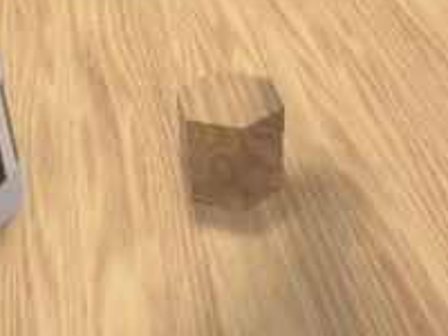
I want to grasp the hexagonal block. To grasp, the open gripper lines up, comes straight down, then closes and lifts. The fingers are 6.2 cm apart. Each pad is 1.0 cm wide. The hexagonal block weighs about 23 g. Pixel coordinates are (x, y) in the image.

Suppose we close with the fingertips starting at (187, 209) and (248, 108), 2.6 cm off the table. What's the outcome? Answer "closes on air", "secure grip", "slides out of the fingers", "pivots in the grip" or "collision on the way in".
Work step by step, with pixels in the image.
Way in: a finger hits the hexagonal block at (261, 85).
Answer: collision on the way in
